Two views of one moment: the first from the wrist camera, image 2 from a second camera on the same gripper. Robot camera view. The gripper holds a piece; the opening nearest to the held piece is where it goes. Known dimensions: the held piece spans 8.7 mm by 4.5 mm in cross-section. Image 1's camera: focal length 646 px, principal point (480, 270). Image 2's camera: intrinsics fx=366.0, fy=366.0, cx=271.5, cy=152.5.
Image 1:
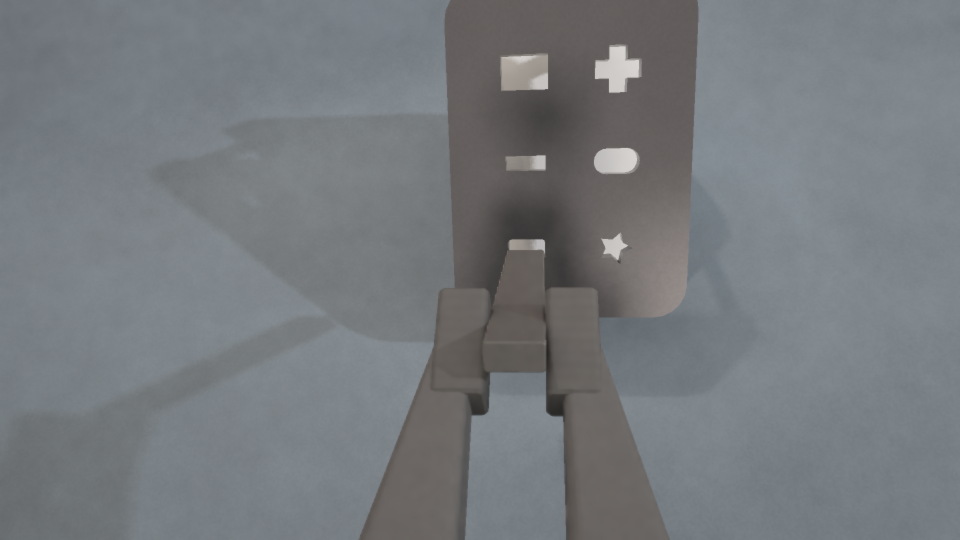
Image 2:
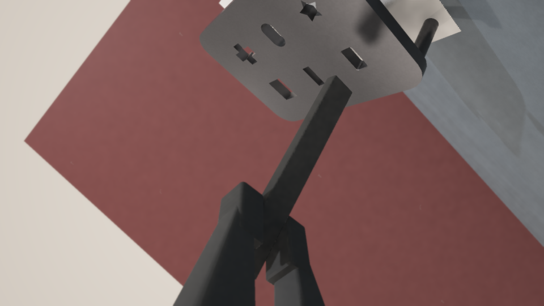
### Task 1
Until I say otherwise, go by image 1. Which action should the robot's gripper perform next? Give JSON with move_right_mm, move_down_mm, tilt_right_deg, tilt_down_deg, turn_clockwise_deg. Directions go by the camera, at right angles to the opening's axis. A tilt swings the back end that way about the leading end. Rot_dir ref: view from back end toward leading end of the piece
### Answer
{"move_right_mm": 0.0, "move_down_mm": 0.0, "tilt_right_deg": 0, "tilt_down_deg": 0, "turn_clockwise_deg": 0}
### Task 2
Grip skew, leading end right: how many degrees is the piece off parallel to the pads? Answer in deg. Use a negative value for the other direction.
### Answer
0
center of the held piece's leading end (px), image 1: (525, 259)
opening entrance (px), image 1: (526, 249)
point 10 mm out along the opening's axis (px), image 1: (525, 257)
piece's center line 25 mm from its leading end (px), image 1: (522, 285)
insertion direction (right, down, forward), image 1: [0.09, -0.23, 0.97]
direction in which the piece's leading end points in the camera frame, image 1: [0.09, -0.22, 0.97]
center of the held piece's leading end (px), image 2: (339, 85)
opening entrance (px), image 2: (353, 59)
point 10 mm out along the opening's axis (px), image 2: (342, 80)
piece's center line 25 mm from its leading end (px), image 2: (306, 146)
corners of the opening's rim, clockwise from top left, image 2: (340, 52), (350, 47), (367, 66), (357, 70)
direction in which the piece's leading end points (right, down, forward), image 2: [0.46, -0.80, 0.38]
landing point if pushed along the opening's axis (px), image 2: (353, 59)
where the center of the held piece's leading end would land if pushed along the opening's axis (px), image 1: (526, 249)
